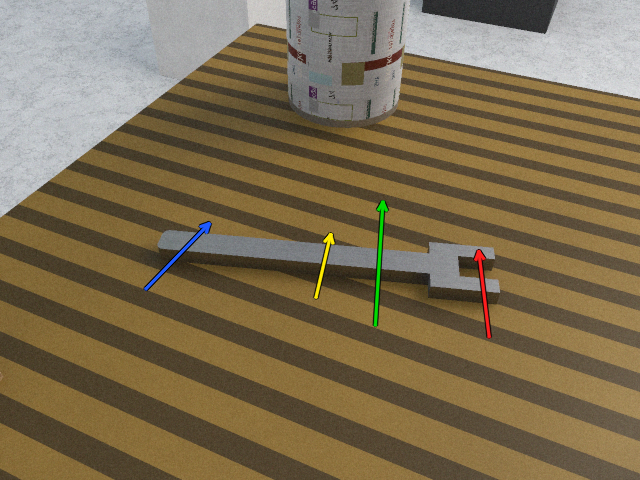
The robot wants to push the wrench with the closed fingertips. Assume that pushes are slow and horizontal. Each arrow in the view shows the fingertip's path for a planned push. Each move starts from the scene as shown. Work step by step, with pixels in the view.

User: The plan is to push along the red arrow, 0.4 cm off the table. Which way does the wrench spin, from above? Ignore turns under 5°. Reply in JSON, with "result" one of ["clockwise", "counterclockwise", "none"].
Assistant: Center of mass: [339, 261]
Path: [489, 336] to [478, 251]
Looking along the push, its line passes 6.5 cm right of the center of mass.
Pushing on the right turns it counterclockwise.
Answer: {"result": "counterclockwise"}

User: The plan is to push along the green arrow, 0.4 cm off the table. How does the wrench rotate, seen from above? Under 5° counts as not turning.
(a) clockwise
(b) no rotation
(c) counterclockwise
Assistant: Center of mass: [339, 261]
Path: [375, 325] to [382, 202]
Looking along the push, its line passes 1.8 cm right of the center of mass.
Pushing on the right turns it counterclockwise.
Answer: c
